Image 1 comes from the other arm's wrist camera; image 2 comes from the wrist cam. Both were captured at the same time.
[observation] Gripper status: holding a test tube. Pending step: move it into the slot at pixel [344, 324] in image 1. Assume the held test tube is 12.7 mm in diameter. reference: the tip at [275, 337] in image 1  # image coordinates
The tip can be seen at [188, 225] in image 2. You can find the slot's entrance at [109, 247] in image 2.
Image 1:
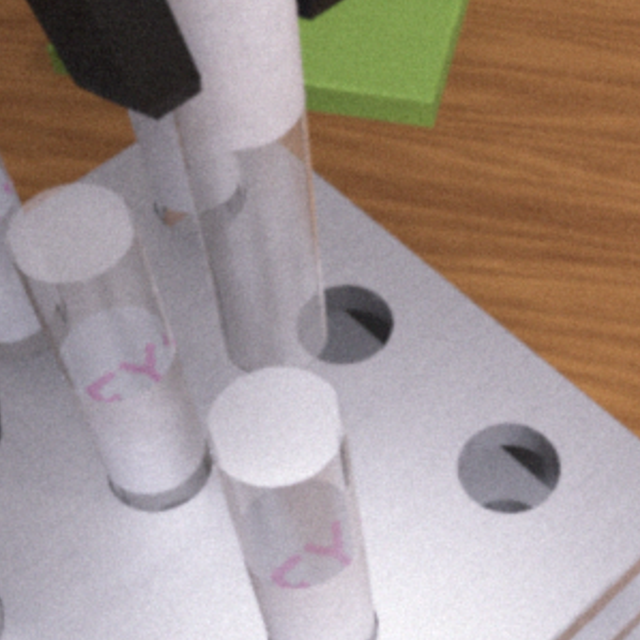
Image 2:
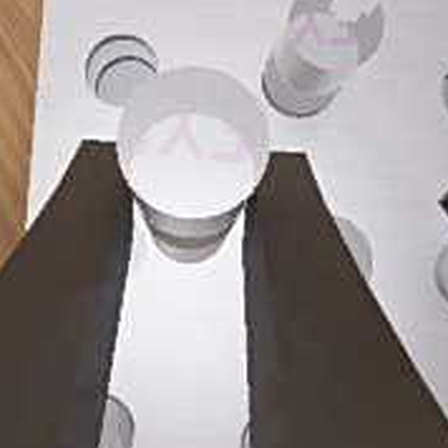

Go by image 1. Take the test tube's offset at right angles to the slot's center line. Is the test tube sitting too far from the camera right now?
No
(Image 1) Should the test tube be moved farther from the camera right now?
Yes
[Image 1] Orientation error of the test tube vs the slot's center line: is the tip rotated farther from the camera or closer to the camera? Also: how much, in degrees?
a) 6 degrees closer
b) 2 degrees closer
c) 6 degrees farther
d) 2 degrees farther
d
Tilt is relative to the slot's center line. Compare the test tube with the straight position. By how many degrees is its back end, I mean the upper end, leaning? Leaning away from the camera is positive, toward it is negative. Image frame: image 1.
-2°
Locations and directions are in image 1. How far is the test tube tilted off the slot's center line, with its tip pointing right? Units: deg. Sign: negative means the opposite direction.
-2
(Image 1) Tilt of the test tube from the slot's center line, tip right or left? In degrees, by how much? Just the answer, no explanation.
2 degrees left
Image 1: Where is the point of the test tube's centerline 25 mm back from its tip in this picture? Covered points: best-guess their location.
[256, 213]
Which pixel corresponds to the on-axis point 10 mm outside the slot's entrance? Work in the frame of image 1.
[338, 280]
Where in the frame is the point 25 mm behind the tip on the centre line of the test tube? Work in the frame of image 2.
[189, 210]
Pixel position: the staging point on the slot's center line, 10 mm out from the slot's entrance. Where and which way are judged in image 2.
[105, 247]
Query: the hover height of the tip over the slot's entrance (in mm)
15.2
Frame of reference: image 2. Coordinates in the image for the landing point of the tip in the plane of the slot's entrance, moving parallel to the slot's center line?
[188, 227]
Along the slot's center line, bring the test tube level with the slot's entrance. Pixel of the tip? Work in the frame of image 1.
[289, 403]
